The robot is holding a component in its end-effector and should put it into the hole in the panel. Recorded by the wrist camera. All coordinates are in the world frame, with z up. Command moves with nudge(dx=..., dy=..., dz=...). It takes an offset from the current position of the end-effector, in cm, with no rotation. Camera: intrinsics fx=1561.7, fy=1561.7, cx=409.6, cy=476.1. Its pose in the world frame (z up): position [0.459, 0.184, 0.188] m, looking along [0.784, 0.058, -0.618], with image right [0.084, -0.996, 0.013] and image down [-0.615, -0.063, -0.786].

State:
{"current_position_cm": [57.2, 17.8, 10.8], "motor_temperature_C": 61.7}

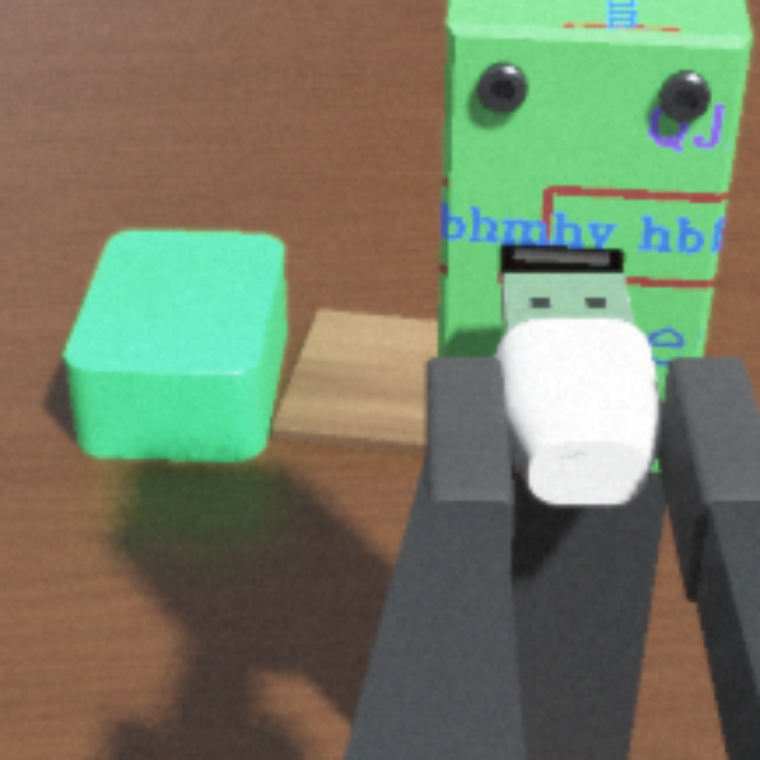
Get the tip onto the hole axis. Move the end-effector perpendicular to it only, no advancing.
nudge(dx=0.0, dy=0.0, dz=0.0)
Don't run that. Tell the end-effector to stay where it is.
nudge(dx=0.0, dy=0.0, dz=0.0)
